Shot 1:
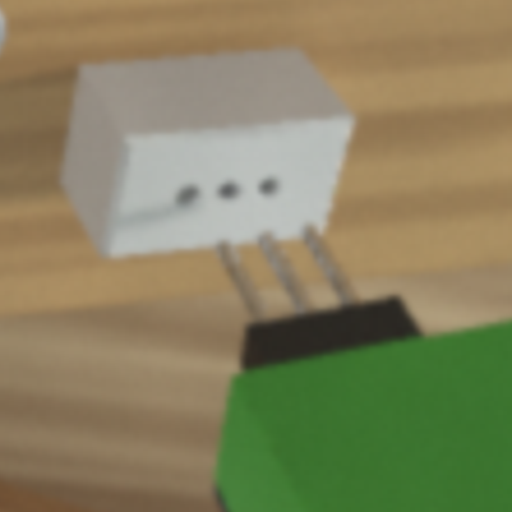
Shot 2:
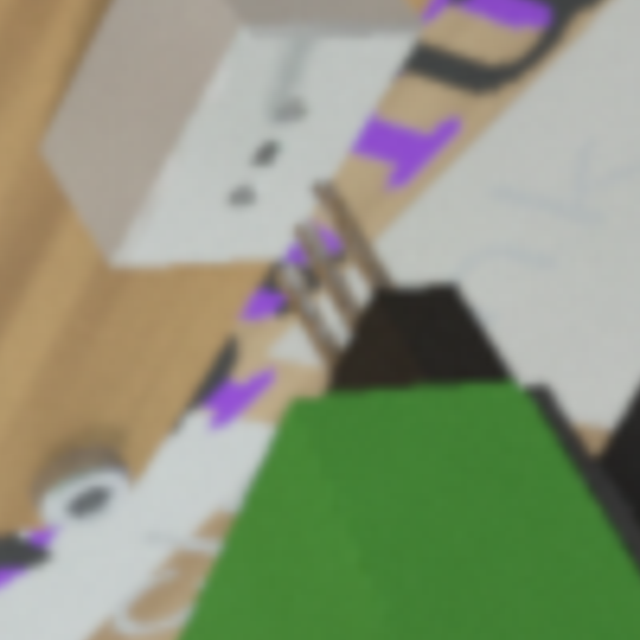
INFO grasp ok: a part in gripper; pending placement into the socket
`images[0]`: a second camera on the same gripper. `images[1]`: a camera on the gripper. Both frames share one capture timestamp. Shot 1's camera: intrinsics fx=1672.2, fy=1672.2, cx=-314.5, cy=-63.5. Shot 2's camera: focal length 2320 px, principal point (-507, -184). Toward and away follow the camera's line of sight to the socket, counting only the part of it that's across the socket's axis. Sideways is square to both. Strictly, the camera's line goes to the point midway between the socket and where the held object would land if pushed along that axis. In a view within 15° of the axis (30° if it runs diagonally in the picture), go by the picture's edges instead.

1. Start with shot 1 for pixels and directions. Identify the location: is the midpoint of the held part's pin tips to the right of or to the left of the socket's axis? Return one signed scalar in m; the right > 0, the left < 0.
0.000
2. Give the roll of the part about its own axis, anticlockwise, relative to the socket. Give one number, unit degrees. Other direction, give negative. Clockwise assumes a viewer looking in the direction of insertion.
8
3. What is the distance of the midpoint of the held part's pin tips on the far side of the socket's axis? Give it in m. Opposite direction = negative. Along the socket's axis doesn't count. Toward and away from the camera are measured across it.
0.001
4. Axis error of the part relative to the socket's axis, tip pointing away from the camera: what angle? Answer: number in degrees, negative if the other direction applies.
-5
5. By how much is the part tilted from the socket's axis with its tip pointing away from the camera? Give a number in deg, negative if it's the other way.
-5
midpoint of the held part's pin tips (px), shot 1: (265, 237)
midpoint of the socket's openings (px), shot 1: (228, 192)
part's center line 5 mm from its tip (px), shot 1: (303, 305)
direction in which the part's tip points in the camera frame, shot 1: [-0.15, -0.61, 0.78]
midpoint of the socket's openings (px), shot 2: (268, 154)
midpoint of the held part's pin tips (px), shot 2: (303, 229)
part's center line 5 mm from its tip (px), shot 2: (357, 323)
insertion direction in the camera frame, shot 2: [-0.26, -0.61, 0.75]
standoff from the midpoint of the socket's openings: 0.004 m
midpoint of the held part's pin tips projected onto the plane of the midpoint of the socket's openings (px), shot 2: (257, 163)
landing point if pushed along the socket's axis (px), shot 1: (236, 195)
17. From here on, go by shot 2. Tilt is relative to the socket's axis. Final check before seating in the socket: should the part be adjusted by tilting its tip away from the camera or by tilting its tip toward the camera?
It should be adjusted by tilting its tip 4° toward the camera.
